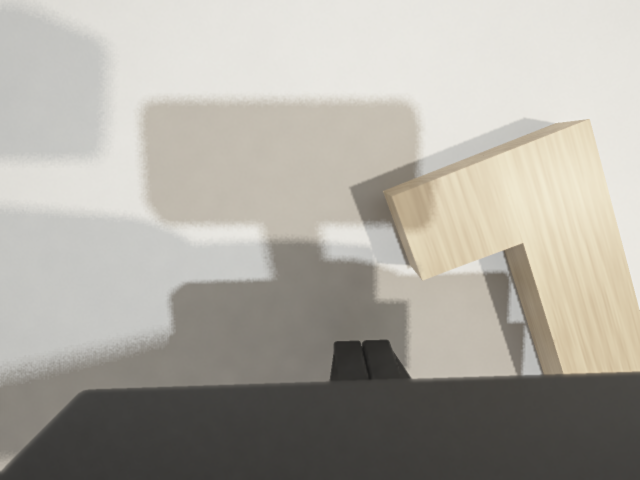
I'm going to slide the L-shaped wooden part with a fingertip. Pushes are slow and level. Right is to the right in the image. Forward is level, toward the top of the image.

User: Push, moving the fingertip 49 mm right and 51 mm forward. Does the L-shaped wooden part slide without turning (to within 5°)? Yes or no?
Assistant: No

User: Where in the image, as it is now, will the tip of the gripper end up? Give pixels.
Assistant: (558, 164)
